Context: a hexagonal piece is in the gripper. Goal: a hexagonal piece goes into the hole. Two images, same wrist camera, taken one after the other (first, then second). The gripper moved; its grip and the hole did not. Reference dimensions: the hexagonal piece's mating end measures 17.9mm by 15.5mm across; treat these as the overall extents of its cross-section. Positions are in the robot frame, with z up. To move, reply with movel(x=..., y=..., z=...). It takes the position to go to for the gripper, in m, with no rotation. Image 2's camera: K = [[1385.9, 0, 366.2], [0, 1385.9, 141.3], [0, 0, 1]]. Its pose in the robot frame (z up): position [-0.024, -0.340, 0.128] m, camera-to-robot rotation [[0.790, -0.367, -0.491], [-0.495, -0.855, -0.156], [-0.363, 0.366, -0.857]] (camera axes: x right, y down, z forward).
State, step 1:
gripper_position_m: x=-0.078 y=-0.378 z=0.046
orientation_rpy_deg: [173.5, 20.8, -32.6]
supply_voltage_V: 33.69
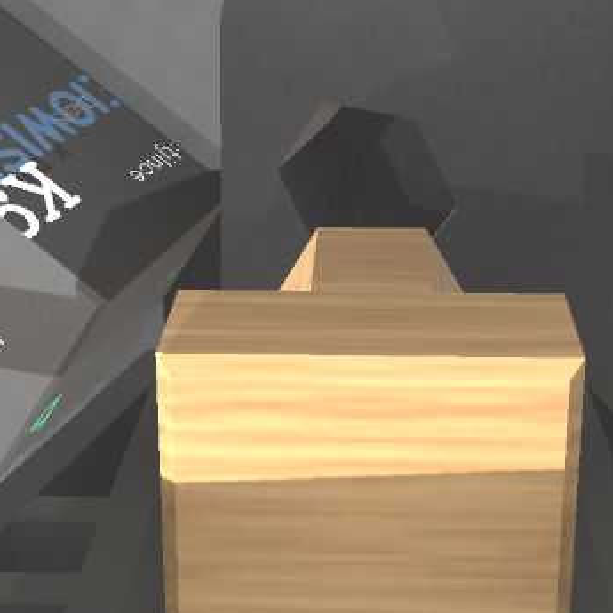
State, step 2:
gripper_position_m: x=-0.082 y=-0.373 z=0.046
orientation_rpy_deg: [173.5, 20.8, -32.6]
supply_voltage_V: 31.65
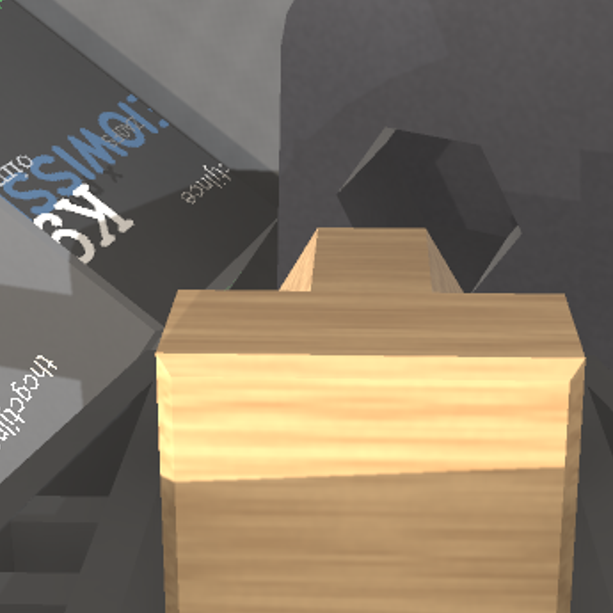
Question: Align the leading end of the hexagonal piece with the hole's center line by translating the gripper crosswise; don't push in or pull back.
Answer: movel(x=-0.080, y=-0.371, z=0.046)

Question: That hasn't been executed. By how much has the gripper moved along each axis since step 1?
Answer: x=-0.004 y=0.005 z=0.000

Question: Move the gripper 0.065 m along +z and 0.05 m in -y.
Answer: movel(x=-0.082, y=-0.423, z=0.111)
